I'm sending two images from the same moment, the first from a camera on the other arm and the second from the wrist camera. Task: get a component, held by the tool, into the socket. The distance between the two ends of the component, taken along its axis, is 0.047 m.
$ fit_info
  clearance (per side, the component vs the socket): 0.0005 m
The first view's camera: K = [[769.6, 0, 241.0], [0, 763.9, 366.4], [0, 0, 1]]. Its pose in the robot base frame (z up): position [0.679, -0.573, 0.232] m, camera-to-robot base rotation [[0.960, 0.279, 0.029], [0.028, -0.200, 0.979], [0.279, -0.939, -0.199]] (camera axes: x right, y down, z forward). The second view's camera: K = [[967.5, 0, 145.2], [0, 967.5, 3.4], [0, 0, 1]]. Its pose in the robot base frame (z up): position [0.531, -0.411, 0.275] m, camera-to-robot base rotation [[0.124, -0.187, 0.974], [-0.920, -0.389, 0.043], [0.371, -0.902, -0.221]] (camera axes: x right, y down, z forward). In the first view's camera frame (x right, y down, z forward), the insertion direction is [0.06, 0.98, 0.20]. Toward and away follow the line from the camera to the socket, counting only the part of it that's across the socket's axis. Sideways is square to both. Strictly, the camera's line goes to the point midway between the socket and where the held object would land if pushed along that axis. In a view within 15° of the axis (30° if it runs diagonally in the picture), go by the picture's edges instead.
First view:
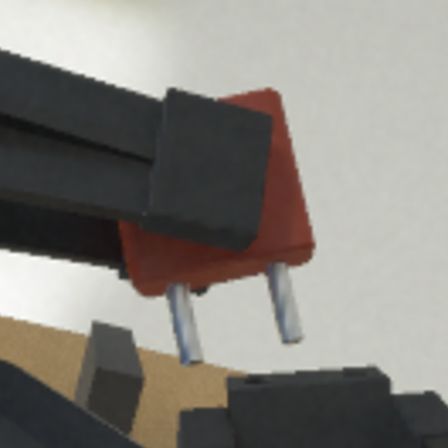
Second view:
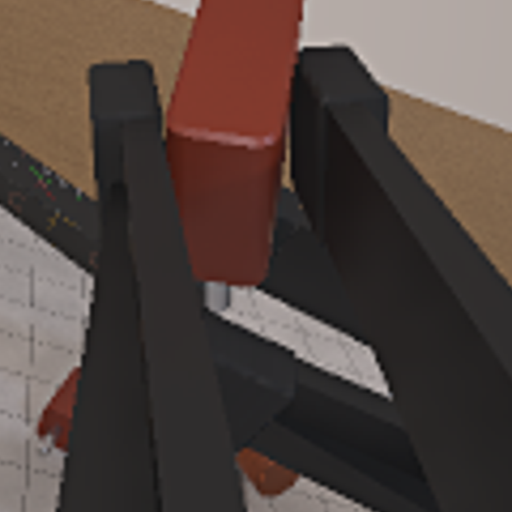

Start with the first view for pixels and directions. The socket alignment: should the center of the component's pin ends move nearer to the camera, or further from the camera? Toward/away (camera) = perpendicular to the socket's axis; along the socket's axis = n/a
further
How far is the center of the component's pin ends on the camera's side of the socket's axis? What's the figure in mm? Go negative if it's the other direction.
4.7
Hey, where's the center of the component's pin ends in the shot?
(242, 354)
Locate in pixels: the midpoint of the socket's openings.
(305, 376)
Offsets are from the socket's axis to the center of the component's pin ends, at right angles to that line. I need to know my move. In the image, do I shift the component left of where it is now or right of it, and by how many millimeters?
Right of it, 11.6 mm
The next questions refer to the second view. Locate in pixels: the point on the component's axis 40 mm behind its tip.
(238, 82)
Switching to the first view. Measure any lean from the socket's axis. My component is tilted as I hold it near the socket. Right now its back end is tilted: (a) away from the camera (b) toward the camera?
a
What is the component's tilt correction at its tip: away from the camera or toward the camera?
The tip needs 17° away from the camera.
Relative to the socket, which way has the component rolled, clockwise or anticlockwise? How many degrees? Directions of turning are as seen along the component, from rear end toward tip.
clockwise, 3 degrees
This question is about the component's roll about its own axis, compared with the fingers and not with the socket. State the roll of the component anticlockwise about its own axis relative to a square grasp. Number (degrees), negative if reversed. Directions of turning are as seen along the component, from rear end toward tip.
-18
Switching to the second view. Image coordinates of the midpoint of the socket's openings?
(203, 220)
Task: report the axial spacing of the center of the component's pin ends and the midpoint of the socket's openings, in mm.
5.9 mm
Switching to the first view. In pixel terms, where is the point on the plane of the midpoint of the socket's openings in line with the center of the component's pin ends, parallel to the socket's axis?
(244, 384)
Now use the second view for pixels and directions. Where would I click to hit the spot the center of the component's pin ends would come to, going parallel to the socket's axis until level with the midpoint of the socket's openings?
(215, 276)
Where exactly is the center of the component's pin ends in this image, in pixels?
(227, 254)
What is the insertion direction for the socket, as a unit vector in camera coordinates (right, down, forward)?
[-0.31, 0.79, 0.54]
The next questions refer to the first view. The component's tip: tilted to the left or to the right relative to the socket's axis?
right
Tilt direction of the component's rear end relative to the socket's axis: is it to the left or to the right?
left
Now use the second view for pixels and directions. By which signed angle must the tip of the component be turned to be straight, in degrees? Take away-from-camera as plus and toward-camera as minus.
-12°
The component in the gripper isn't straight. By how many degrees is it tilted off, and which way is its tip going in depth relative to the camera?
12°, tip away from the camera
